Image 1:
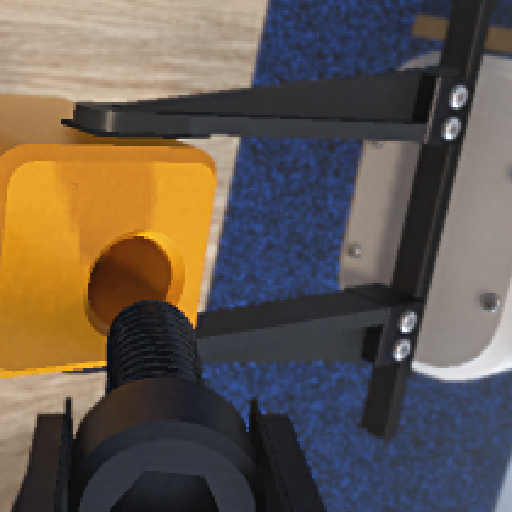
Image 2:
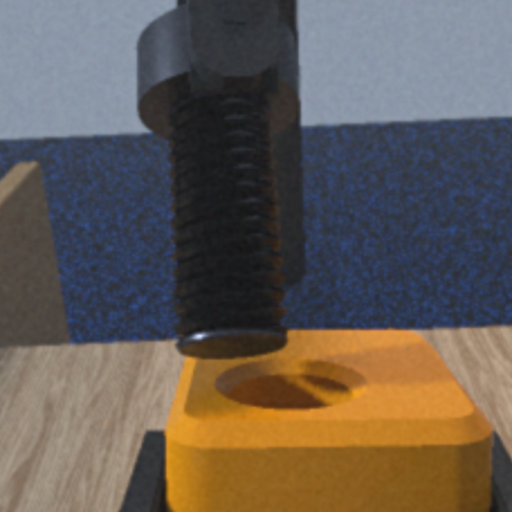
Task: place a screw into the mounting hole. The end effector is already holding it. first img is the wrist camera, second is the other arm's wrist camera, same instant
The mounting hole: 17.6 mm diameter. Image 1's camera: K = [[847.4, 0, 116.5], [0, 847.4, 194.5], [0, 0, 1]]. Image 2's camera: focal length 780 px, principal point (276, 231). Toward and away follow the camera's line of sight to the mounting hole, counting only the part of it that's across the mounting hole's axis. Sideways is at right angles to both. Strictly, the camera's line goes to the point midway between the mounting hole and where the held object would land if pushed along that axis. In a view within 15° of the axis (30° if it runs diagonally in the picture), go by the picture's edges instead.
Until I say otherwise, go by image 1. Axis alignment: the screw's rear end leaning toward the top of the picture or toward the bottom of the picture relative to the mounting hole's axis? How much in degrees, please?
18 degrees down

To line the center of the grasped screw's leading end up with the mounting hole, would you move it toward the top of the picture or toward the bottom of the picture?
up

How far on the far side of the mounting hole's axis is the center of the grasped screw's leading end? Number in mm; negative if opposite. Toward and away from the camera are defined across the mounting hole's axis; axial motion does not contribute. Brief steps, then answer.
Image 1: tip at (150, 338), mounting hole at (135, 286)
Image 2: tip at (232, 348), mounting hole at (290, 381)
Let g be the gap along the axis, d the offset away from image 1's camera, and s the offset downward in image 1
s ≈ 5.9 mm
In image 1 it looks 7.5 mm out along the axis: 0.6 g + 0.8 d - 0.03 s = 7.5
In image 2 it looks 4.4 mm out along the axis: 0.94 g - 0.28 d + 0.18 s = 4.4
Solving: g = 5.2 mm, d = 5.7 mm
Final answer: +5.7

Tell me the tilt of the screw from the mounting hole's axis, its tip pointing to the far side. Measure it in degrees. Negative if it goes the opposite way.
+22
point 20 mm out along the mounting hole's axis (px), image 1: (197, 329)
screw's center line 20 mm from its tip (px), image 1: (156, 395)
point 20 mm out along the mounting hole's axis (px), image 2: (290, 240)
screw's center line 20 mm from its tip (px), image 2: (225, 212)
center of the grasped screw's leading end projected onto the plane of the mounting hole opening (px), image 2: (233, 385)
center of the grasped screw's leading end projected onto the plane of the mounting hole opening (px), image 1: (136, 326)
